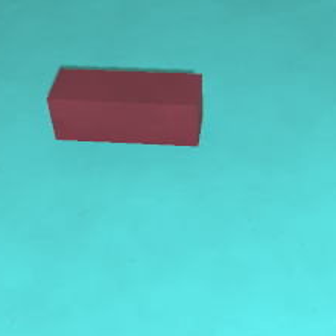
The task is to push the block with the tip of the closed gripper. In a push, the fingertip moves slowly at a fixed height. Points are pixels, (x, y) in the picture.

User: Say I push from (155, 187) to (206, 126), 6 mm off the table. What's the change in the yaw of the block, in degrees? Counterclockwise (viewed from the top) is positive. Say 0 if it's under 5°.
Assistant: 15
